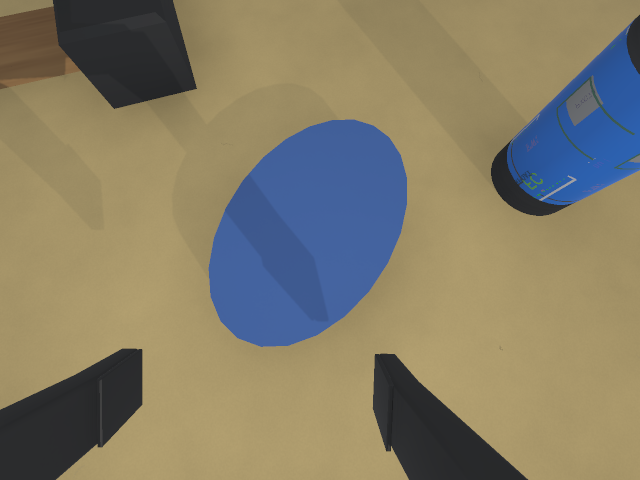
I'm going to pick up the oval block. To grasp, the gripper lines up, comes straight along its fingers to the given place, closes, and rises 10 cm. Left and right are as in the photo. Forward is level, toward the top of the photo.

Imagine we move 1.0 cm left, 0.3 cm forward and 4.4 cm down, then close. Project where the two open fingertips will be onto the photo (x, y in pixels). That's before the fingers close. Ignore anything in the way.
[171, 356] and [331, 359]

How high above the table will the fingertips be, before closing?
0.5 cm

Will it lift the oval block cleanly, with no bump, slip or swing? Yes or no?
No

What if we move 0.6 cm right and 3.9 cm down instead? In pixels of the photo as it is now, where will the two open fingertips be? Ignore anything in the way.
[203, 365] and [369, 368]

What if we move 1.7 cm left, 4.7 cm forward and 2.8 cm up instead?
[49, 193] and [320, 201]
